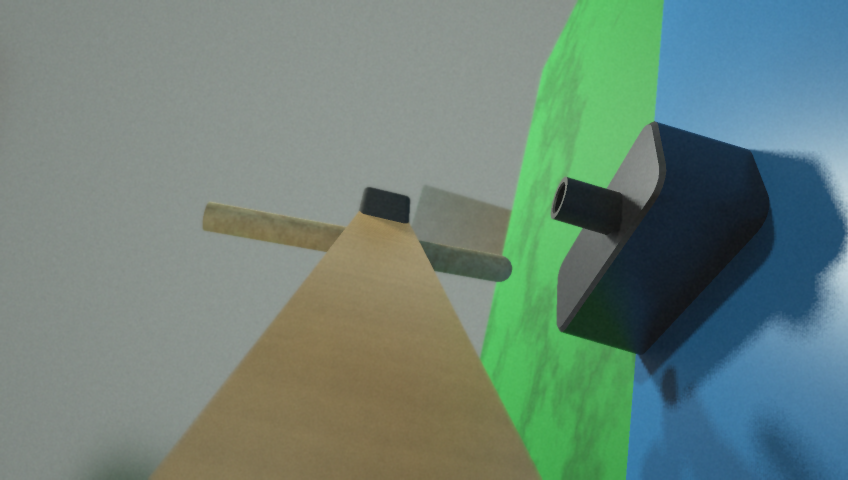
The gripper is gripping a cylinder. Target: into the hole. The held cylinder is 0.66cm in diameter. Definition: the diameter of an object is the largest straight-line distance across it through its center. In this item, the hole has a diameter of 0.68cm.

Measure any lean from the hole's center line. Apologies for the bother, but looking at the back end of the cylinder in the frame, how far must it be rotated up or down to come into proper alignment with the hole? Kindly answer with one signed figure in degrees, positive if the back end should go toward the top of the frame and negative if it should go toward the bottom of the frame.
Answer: +5°
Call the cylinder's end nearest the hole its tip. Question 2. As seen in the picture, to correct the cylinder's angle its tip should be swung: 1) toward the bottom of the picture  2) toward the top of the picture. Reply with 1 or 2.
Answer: 1
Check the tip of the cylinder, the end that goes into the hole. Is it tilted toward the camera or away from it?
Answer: Away from it
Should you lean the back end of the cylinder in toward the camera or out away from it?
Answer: away
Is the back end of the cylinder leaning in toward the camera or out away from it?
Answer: toward
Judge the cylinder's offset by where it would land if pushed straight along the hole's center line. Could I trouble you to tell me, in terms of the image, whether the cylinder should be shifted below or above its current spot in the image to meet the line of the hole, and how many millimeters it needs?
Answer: Above, 20 mm
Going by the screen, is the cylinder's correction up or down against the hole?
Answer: The correction is up on the screen.
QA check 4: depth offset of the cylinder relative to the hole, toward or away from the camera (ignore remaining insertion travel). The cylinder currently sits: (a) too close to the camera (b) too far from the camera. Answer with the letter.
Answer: b
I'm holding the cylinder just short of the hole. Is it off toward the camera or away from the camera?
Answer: It's off away from the camera.
